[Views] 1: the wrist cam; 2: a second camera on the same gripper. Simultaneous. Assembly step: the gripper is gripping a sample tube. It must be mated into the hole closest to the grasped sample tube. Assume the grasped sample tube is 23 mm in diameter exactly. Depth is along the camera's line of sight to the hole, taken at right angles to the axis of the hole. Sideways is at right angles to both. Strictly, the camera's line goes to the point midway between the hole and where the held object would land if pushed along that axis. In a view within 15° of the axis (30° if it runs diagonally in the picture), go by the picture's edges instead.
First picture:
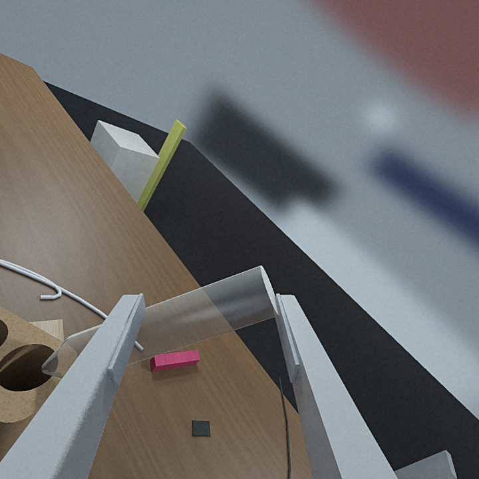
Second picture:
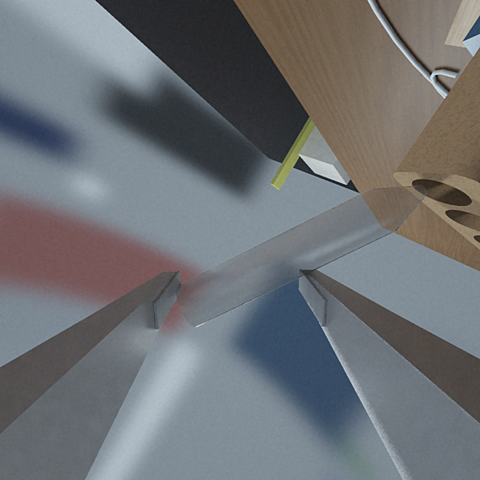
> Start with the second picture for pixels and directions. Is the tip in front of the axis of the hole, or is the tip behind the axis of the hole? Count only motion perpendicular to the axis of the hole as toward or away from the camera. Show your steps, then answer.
The second picture: tip at (422, 190), hole at (439, 192)
The first picture: tip at (47, 367), hole at (29, 366)
Let g be the gap along the axis, d the offset away from the second picture's camera, and s the offset to the right in the second picture
s ≈ -6.4 mm
In the second picture it looks 1.8 mm out along the axis: 0.95 g + 0.32 d + 0.01 s = 1.8
In the first picture it looks -0.4 mm out along the axis: 0.46 g + 0.83 d - 0.32 s = -0.4
Solving: g = 3.6 mm, d = -5.0 mm
So: in front

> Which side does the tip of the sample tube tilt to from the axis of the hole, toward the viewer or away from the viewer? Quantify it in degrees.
away, 20°

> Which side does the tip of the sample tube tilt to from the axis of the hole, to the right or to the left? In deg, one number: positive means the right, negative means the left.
26

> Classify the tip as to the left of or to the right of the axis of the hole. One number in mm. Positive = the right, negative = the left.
-6.4
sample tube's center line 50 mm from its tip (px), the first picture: (126, 339)
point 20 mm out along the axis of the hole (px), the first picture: (37, 345)
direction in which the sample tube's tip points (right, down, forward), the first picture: [-0.92, 0.36, 0.16]
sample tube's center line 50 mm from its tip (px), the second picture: (324, 238)
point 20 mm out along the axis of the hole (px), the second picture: (413, 228)
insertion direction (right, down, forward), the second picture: [0.50, -0.85, -0.16]
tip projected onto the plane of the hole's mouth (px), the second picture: (427, 183)
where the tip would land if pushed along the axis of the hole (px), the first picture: (45, 371)
